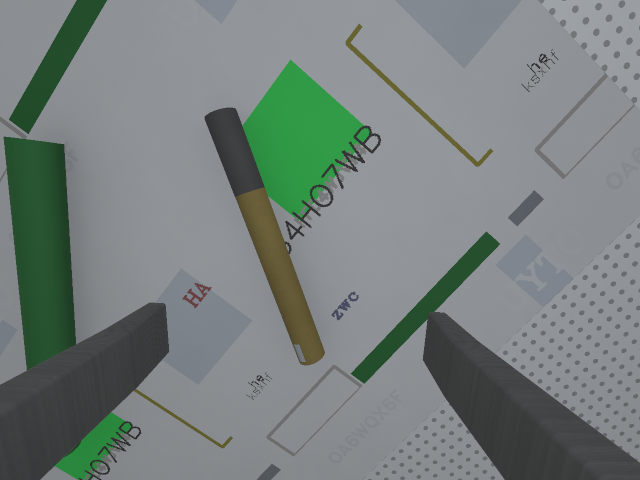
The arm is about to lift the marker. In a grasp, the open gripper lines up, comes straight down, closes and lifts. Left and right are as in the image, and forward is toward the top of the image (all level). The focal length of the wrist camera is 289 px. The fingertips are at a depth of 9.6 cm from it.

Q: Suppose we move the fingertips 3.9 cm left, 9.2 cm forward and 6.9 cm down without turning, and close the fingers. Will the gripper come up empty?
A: Yes
